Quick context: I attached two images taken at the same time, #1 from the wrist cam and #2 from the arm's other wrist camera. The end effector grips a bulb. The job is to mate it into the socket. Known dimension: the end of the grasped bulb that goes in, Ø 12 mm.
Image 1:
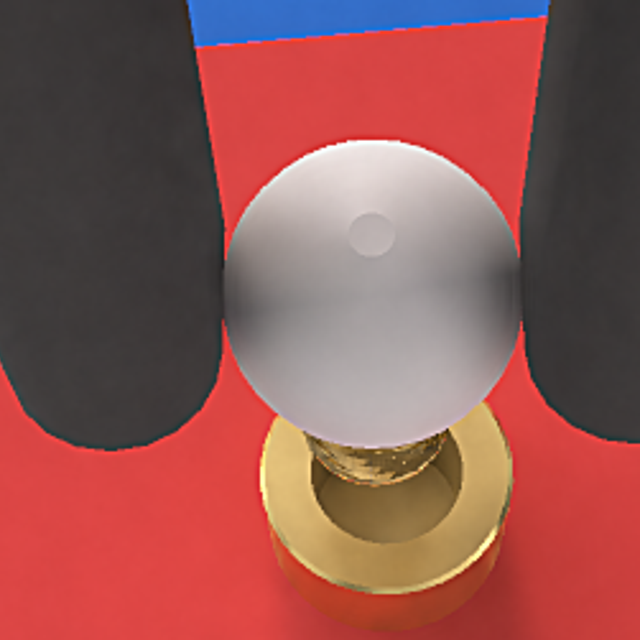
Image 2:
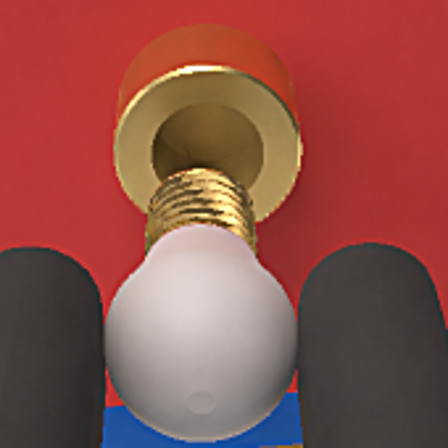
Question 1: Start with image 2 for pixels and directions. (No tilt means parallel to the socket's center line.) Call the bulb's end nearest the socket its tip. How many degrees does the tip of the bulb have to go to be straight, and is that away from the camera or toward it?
3.9°, away from the camera

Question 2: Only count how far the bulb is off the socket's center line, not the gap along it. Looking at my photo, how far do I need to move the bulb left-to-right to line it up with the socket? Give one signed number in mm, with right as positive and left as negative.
+0.9 mm

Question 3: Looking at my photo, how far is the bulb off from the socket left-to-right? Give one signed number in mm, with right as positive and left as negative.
-0.9 mm

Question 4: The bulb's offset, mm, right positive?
-0.9 mm
